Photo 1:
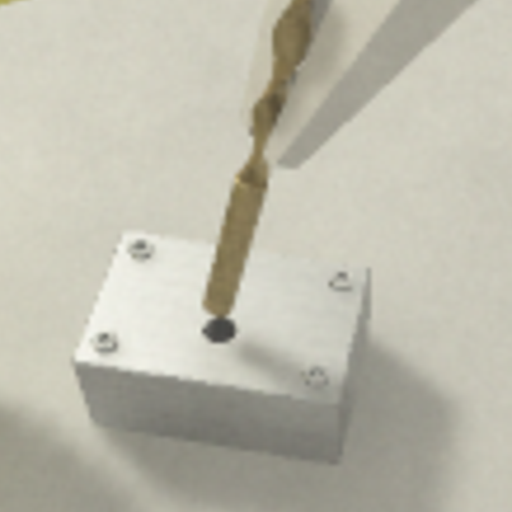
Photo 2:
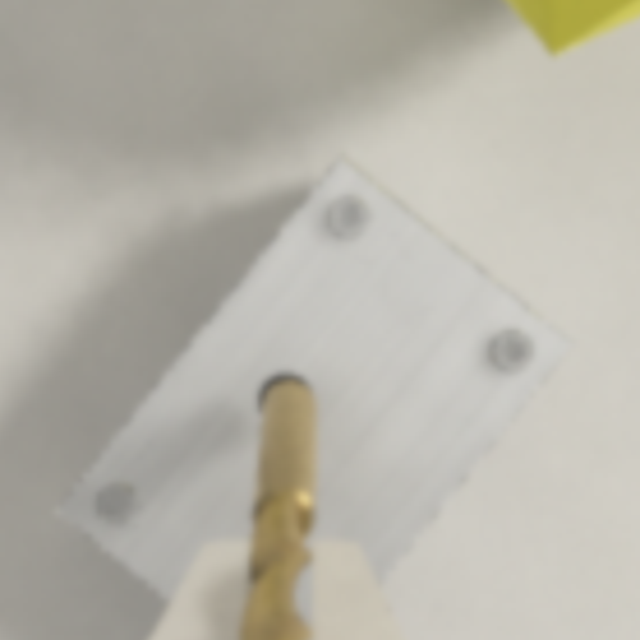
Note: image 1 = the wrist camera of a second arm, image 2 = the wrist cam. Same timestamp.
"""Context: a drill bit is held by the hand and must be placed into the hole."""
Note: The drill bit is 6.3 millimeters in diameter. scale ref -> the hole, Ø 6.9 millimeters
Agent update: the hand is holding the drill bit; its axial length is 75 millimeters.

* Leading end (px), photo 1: x=216, y=308
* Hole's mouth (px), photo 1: x=219, y=330
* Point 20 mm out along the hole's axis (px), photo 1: x=210, y=266
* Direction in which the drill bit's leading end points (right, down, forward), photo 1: [-0.30, 0.62, 0.72]
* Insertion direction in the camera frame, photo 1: [-0.03, 0.54, 0.84]
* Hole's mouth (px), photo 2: x=285, y=401
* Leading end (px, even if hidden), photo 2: x=290, y=405
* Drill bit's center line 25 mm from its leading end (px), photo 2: x=285, y=485
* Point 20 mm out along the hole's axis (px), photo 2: x=283, y=406
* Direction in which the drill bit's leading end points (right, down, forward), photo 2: [0.00, -0.29, 0.96]
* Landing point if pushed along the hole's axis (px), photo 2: x=290, y=403
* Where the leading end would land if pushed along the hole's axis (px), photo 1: x=219, y=327
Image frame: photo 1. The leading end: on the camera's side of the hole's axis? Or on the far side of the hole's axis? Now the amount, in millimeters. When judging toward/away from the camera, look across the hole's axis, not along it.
0.7 mm to the far side
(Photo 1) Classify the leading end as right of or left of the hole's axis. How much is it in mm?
0.1 mm right
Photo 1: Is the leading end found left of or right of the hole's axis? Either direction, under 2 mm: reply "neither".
neither
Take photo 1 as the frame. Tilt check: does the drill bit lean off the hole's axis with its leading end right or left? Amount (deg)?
17 degrees left
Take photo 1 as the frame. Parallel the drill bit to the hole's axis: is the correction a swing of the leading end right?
Yes
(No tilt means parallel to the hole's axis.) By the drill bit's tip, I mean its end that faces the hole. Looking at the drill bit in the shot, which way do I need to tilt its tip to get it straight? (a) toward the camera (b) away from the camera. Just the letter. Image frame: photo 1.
b
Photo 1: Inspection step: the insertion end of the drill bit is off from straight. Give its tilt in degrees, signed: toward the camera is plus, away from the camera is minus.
5°
